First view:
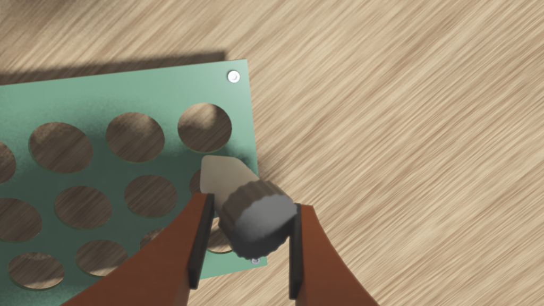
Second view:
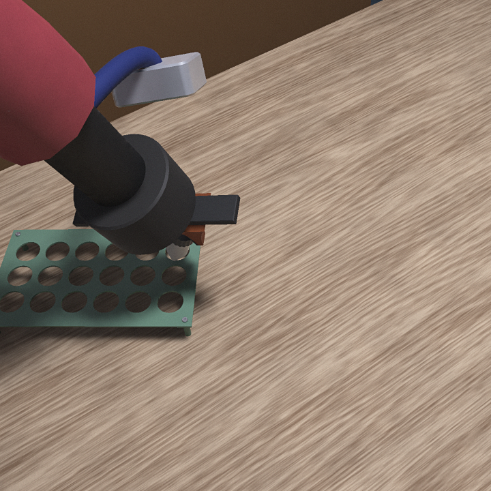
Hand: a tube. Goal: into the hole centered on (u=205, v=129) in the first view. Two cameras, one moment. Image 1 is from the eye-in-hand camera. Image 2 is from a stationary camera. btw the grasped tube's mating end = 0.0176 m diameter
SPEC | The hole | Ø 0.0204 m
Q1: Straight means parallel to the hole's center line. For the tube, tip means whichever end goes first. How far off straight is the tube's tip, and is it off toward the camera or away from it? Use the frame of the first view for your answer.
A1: 5°, toward the camera

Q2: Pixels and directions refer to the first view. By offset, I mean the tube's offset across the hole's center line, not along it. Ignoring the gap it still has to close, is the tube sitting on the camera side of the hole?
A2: No

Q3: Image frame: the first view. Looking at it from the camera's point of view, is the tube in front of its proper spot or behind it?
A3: behind

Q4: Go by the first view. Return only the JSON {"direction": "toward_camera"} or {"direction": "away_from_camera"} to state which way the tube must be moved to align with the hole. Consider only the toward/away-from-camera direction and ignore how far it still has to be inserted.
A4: {"direction": "toward_camera"}

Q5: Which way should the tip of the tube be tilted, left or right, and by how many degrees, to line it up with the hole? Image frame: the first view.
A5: Right, 19 degrees

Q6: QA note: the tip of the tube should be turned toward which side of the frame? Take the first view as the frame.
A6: Right
